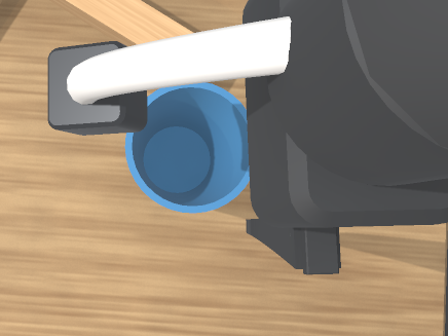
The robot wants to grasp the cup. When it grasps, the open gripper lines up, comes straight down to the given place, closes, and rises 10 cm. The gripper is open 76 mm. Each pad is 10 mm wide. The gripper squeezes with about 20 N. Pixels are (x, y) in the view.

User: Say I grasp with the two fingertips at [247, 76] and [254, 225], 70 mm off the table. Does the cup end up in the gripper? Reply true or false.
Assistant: false
